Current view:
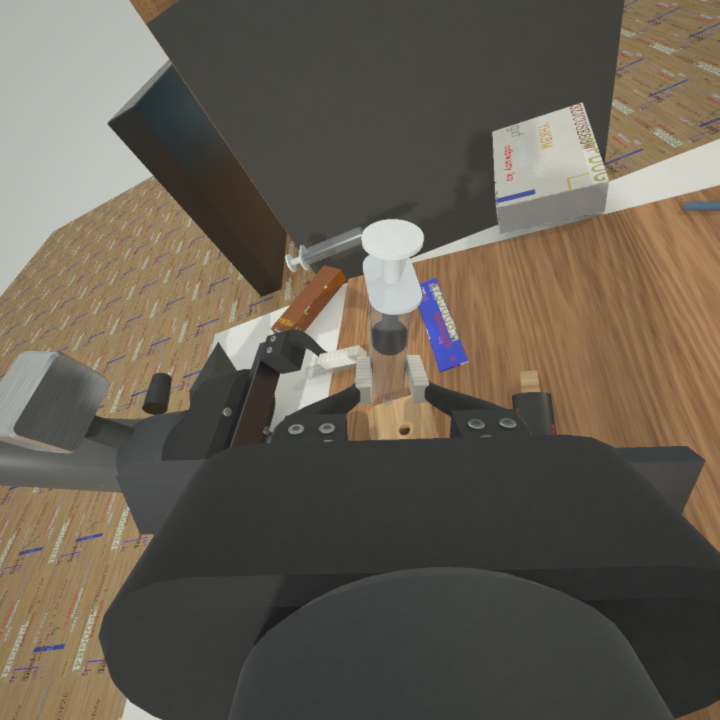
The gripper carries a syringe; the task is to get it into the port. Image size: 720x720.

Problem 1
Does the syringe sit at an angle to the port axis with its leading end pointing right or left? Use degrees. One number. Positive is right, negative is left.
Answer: -20.7
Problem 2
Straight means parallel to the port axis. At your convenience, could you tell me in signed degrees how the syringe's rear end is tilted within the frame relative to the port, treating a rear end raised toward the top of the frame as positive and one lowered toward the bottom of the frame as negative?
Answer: +1.6°
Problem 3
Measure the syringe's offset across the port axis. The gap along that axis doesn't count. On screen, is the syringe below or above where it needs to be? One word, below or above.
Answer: above
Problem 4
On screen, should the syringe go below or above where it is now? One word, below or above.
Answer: below
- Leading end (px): (387, 402)
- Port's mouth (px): (404, 429)
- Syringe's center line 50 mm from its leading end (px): (389, 333)
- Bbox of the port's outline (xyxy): [398, 424, 409, 435]
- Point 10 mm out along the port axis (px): (398, 422)
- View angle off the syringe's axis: 30.9°
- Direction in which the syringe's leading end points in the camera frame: [0.03, 0.61, 0.79]
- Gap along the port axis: 24.4 mm
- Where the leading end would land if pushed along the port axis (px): (402, 422)
